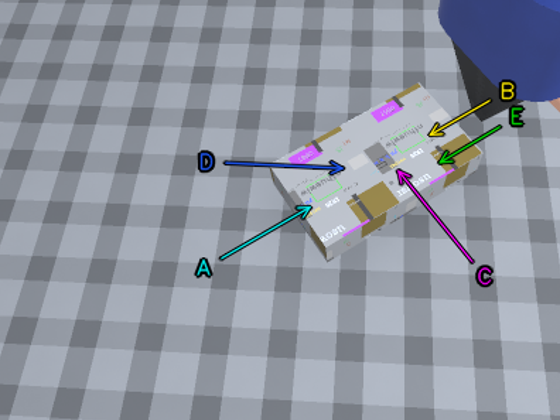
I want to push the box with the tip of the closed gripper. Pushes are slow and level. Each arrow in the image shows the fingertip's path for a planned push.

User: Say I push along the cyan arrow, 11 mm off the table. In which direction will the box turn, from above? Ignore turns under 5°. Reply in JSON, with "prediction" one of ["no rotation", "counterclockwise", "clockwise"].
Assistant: {"prediction": "no rotation"}
